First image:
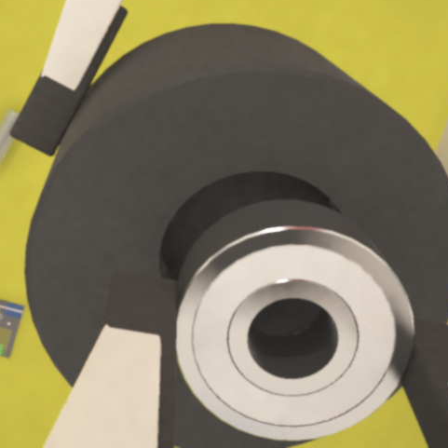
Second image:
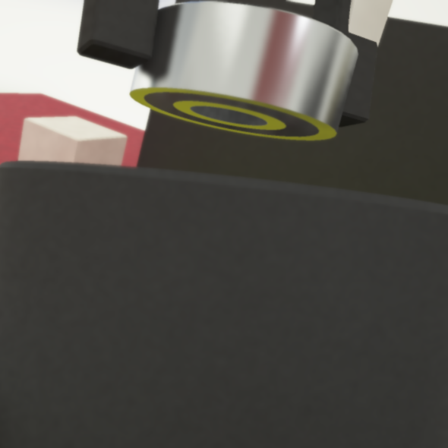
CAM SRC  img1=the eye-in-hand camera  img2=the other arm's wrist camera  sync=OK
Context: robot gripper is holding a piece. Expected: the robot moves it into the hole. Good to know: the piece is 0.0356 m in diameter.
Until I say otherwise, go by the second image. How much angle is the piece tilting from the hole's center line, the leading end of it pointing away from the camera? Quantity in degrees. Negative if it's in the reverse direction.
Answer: 1
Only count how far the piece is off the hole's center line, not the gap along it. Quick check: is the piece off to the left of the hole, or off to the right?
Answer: It's off to the left.
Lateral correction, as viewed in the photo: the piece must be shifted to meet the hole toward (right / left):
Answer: Right
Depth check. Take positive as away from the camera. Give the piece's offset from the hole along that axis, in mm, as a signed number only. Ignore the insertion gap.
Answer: -1.4
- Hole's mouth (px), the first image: [255, 261]
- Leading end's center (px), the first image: [281, 300]
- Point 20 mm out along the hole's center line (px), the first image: [274, 321]
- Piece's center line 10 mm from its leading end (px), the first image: [289, 329]
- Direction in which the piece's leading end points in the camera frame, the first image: [0.07, -0.26, 0.96]
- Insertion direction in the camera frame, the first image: [0.00, -0.34, 0.94]
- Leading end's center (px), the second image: [228, 116]
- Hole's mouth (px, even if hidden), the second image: [229, 191]
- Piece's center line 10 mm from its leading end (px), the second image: [242, 59]
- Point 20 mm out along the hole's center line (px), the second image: [245, 78]
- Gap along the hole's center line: 13.0 mm
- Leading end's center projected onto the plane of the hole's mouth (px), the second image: [218, 190]
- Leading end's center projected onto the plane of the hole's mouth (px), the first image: [268, 263]
